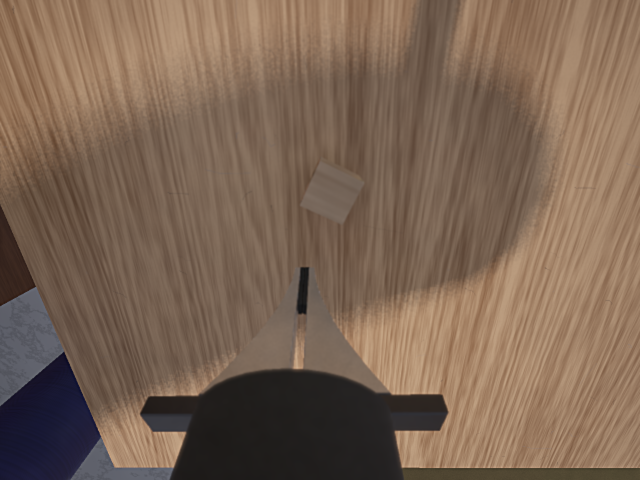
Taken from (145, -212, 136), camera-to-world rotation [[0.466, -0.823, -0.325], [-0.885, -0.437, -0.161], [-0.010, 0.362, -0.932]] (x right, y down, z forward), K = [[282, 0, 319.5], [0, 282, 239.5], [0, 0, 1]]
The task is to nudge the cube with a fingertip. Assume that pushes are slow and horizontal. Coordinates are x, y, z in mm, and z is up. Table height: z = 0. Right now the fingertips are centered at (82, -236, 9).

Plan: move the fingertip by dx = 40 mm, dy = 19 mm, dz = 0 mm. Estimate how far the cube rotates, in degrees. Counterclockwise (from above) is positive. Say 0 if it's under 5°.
-41

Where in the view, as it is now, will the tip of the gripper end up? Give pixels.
(307, 182)

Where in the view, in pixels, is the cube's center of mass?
(331, 189)
